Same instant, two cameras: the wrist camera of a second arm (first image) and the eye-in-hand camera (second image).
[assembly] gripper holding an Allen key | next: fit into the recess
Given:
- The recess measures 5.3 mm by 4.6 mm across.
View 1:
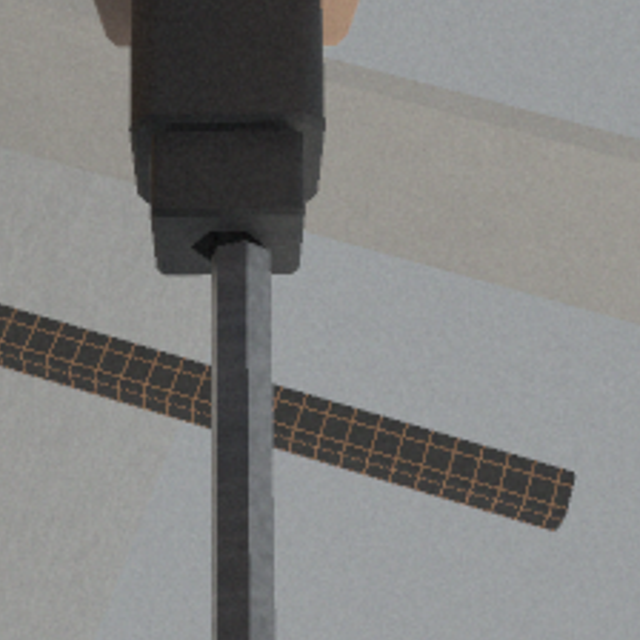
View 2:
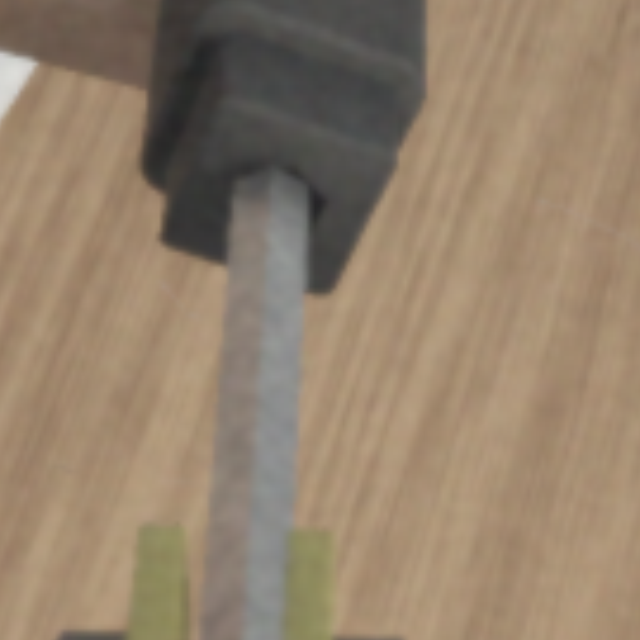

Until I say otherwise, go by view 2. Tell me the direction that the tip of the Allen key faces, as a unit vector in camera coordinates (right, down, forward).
[-0.04, -0.72, 0.69]
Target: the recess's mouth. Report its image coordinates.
(277, 205)
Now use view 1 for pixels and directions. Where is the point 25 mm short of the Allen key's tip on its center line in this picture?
(242, 600)
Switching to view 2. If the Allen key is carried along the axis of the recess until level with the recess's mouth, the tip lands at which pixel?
(272, 188)
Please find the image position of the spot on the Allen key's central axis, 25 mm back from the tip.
(250, 543)
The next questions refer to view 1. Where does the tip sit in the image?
(240, 252)
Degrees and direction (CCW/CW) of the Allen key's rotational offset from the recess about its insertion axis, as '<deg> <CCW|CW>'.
19 CCW
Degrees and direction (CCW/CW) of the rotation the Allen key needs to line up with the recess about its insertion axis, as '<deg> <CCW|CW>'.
19 CW
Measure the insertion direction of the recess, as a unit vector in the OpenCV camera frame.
[0.00, -0.96, 0.27]
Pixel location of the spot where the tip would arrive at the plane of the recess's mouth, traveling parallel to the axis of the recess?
(240, 242)
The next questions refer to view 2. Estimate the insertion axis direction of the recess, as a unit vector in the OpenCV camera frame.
[-0.04, -0.72, 0.69]
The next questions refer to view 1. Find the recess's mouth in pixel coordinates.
(227, 246)
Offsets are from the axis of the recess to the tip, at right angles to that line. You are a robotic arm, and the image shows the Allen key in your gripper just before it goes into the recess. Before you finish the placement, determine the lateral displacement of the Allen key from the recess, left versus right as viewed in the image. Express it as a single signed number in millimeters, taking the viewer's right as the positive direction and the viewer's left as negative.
+0.9 mm
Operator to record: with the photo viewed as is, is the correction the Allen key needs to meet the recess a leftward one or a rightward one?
Leftward
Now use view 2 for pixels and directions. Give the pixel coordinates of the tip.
(271, 197)
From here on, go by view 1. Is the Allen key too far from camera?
No
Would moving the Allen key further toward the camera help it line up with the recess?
No
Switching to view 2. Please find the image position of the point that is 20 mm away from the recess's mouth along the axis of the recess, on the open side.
(261, 470)
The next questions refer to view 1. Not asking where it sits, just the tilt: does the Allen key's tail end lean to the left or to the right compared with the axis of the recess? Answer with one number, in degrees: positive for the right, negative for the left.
0
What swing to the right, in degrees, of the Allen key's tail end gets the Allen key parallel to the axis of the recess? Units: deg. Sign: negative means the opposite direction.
0
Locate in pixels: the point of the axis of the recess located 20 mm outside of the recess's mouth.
(229, 518)
